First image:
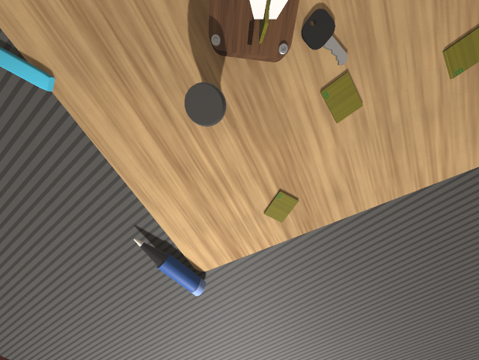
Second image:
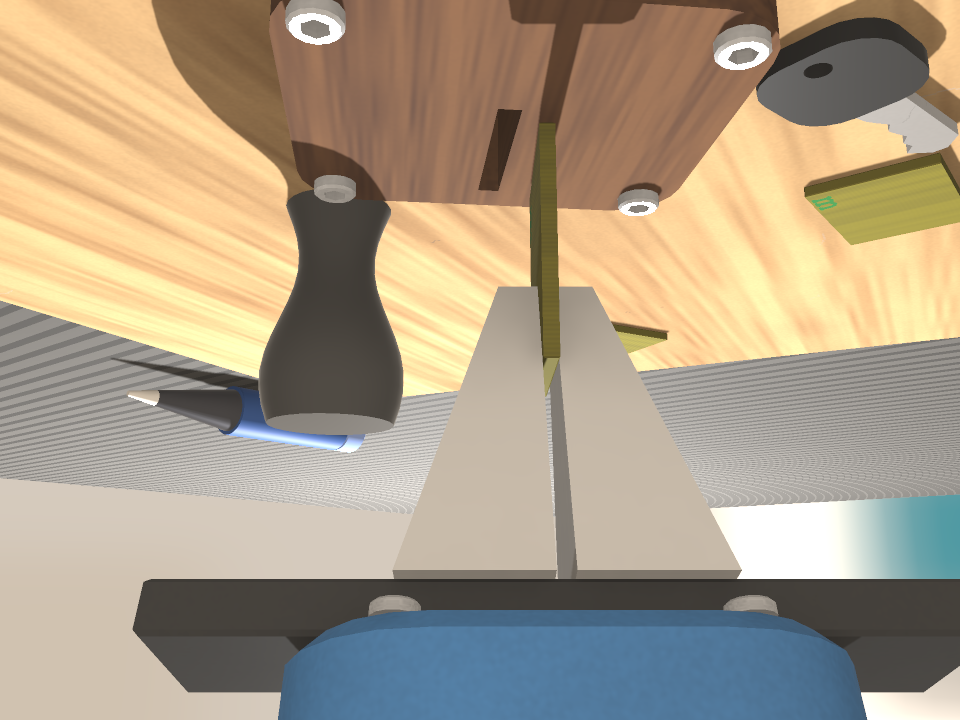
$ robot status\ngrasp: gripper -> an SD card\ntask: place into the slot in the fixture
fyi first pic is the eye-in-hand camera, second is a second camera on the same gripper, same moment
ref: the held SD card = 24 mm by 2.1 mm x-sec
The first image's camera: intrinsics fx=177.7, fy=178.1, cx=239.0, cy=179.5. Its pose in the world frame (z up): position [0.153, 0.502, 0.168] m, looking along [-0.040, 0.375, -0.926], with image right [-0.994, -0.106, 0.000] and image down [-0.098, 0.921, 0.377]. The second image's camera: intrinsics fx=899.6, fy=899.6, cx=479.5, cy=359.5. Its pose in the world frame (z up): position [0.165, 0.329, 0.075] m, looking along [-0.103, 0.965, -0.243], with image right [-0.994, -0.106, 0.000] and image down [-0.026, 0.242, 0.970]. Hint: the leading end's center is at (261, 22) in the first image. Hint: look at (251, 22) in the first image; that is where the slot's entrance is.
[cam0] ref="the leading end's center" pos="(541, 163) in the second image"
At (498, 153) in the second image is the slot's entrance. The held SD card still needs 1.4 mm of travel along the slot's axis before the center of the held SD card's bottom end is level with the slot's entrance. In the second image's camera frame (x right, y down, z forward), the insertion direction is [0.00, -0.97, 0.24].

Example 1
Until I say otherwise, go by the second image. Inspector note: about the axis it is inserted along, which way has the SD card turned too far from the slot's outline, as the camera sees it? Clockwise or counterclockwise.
counterclockwise
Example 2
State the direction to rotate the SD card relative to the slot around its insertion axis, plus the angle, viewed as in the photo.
clockwise, 6°
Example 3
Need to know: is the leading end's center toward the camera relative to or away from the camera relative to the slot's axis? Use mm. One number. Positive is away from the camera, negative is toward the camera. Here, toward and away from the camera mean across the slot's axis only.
0.5
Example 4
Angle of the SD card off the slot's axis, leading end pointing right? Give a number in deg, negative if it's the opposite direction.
0
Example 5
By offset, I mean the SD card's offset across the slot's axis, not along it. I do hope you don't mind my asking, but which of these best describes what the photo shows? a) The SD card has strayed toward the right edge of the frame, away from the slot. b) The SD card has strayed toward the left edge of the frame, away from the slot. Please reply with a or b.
a
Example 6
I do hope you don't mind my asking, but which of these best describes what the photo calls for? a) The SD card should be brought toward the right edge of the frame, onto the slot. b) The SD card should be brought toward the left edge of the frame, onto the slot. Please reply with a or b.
b
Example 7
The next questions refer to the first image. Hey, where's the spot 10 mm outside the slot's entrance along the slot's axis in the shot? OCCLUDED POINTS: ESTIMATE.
(252, 15)
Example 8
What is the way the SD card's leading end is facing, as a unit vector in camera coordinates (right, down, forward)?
[0.00, -0.38, 0.93]
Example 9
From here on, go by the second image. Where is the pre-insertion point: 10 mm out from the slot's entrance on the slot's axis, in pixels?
(498, 218)
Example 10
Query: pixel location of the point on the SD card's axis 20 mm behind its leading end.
(543, 295)
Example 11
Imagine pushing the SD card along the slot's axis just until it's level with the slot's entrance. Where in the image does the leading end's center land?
(541, 154)
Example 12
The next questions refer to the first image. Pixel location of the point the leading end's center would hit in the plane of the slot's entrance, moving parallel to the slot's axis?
(260, 23)
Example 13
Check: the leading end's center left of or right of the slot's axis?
Right
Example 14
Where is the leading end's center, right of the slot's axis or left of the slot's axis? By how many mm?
6.1 mm right
